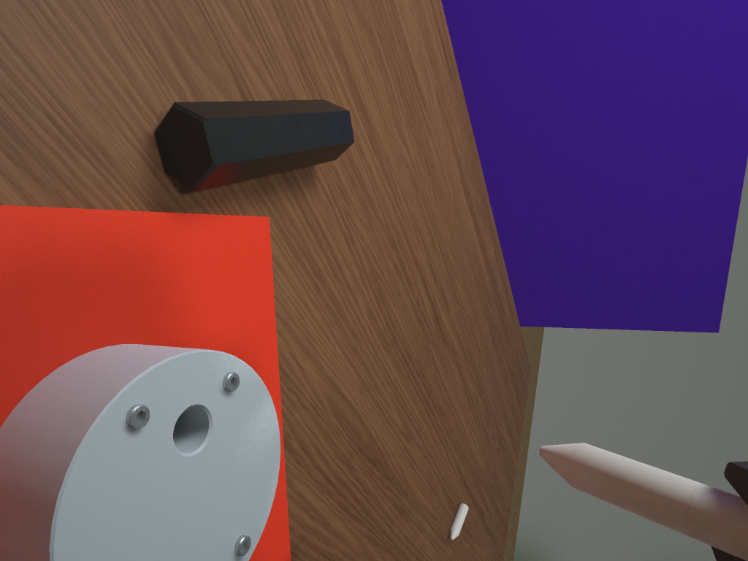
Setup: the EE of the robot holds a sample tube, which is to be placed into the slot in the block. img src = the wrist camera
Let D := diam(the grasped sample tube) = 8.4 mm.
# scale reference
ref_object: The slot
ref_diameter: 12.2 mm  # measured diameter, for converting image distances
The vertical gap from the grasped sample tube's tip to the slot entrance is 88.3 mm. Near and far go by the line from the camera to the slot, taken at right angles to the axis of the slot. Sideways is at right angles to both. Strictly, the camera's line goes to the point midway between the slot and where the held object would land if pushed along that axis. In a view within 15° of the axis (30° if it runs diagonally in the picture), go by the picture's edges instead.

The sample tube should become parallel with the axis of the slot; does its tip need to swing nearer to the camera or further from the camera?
nearer

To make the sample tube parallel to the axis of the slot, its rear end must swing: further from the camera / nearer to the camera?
further

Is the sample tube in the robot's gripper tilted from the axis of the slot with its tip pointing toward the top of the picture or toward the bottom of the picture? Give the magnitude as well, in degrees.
12 degrees up

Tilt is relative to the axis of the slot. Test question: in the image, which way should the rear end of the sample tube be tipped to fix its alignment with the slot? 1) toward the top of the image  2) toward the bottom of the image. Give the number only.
1

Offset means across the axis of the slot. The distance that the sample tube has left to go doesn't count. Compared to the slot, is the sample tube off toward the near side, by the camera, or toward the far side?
Toward the far side, 4.8 mm.

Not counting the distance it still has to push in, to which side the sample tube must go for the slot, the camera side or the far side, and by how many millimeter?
To the camera side, 4.8 mm.

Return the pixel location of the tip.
(542, 451)

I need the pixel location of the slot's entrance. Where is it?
(193, 430)

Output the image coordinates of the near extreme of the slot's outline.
(176, 427)

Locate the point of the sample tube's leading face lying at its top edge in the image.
(543, 445)

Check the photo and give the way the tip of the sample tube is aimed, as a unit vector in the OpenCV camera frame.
[-0.66, -0.09, 0.74]

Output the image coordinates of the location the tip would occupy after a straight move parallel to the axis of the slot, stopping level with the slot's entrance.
(213, 403)

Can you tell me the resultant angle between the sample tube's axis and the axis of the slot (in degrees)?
21
